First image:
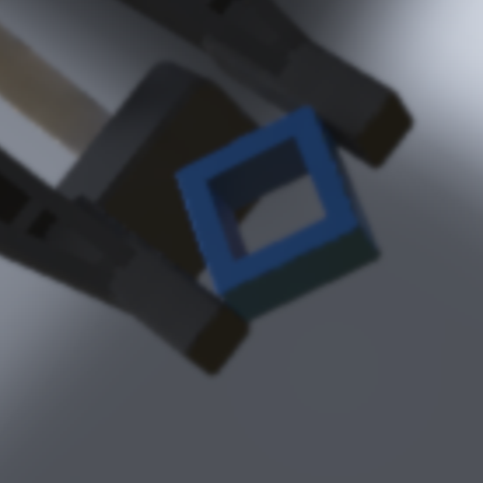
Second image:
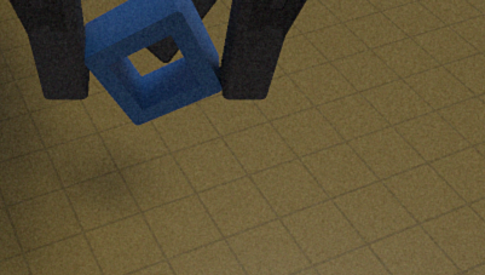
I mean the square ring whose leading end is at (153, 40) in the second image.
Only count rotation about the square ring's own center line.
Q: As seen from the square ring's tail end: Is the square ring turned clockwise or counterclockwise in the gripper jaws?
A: counterclockwise
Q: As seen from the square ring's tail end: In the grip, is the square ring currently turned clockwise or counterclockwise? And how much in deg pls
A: counterclockwise, 29°
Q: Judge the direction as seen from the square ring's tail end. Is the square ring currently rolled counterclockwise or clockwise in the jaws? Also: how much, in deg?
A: counterclockwise, 29°
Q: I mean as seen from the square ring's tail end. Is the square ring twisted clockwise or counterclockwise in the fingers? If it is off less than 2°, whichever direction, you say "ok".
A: counterclockwise
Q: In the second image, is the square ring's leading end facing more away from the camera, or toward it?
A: away
